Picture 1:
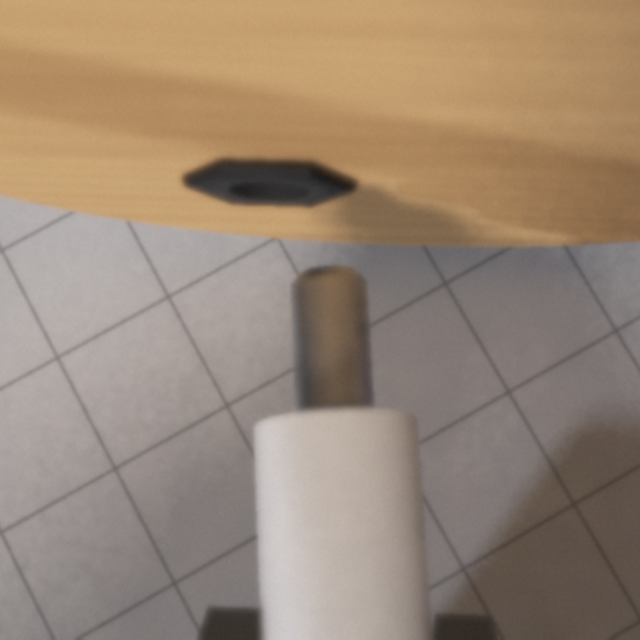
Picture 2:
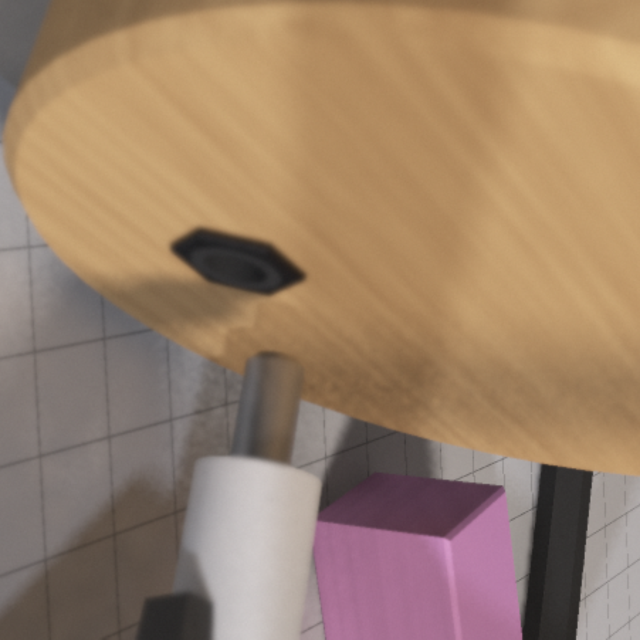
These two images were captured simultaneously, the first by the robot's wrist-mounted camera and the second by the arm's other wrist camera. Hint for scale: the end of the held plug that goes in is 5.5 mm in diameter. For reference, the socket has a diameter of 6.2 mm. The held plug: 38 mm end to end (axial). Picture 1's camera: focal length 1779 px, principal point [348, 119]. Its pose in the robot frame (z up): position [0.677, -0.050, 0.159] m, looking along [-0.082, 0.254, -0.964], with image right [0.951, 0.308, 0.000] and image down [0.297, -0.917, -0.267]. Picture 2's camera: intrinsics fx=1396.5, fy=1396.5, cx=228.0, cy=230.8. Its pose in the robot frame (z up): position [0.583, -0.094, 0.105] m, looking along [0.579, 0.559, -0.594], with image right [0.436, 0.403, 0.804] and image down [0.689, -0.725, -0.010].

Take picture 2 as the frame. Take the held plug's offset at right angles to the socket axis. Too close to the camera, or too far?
Too far.
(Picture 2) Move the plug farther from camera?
No
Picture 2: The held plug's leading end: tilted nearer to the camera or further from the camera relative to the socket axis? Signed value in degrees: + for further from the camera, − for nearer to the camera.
-1
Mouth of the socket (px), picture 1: [269, 190]
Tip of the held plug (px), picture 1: [328, 272]
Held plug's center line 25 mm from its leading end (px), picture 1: [346, 629]
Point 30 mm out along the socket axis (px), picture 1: [251, 600]
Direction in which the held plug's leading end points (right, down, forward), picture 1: [-0.05, -0.94, 0.33]
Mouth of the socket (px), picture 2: [235, 268]
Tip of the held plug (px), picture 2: [276, 357]
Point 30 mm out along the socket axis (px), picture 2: [143, 581]
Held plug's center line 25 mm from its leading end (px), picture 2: [232, 632]
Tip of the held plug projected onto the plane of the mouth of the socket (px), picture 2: [295, 290]
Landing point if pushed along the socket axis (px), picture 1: [331, 180]
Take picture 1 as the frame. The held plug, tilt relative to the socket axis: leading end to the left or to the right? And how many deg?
Left, 5°
